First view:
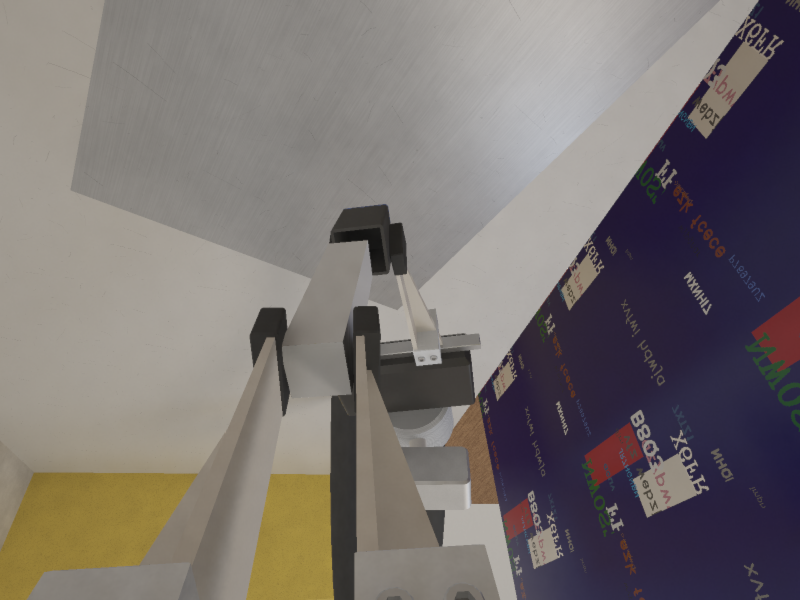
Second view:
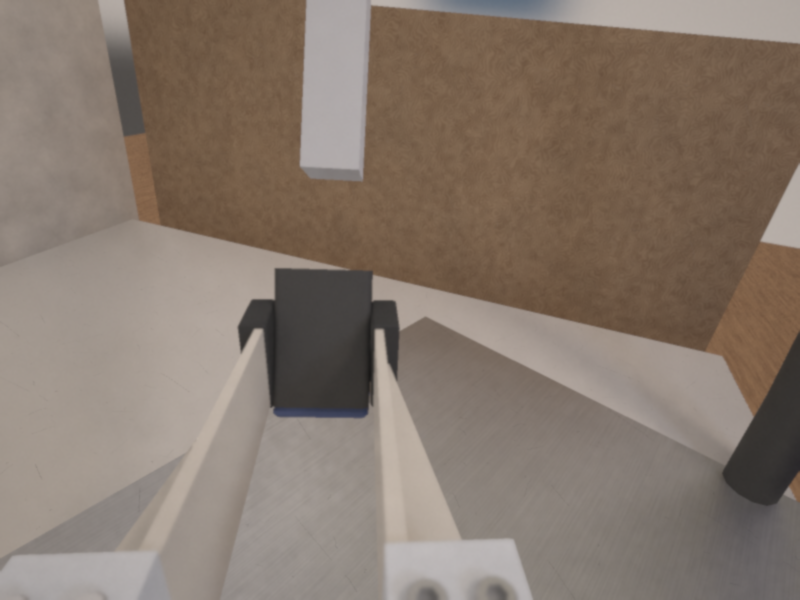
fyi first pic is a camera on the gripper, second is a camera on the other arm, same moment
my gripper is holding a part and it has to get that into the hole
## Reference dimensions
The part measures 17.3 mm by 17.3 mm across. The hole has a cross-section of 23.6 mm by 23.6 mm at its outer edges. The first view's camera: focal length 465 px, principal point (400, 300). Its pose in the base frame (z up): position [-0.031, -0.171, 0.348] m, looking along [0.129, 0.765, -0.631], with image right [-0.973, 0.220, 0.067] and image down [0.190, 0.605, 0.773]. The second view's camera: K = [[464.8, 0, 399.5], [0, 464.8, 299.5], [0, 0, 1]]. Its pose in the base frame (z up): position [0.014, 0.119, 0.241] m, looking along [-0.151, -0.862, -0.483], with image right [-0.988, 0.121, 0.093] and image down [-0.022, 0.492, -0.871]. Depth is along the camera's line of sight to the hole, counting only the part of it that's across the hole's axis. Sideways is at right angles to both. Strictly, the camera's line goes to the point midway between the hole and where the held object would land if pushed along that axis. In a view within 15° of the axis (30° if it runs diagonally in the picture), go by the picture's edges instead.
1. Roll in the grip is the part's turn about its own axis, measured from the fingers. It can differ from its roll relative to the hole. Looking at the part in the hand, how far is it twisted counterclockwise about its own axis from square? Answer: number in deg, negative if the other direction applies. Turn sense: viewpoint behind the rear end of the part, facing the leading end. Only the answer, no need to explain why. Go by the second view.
7
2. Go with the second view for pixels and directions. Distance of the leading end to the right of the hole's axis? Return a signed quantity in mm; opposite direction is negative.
1.0
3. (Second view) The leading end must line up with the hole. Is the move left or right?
left
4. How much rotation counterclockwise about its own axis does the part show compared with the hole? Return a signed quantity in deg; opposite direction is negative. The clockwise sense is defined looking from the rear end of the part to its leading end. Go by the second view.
-2
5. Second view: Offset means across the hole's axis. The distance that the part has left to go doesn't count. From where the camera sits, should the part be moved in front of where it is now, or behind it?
in front
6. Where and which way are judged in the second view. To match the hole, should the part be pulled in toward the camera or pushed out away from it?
Pulled in
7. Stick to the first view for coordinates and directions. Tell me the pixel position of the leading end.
(350, 260)
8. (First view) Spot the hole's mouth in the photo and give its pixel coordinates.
(360, 252)
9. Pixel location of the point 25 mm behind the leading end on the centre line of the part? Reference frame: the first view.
(343, 282)
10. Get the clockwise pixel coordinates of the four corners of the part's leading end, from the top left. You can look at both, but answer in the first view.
(328, 243), (367, 240), (372, 276), (334, 280)
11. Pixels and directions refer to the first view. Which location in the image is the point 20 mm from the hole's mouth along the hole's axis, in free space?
(355, 266)
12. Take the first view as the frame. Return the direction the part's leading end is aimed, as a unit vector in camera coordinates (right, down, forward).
[0.01, -0.43, 0.90]
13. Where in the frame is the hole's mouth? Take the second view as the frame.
(328, 269)
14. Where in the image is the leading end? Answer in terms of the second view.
(333, 174)
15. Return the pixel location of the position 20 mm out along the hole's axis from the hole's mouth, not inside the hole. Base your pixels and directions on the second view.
(329, 202)
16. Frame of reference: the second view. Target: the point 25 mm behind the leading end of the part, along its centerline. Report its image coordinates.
(336, 92)
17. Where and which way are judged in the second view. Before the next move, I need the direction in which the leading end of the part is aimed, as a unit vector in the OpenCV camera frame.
[-0.05, 1.00, 0.06]
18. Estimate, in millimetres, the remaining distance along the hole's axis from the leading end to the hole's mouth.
29.7 mm
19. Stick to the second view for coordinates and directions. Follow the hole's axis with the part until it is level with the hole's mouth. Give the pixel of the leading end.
(331, 269)
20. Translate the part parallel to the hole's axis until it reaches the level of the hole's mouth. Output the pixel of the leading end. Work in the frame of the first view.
(358, 239)
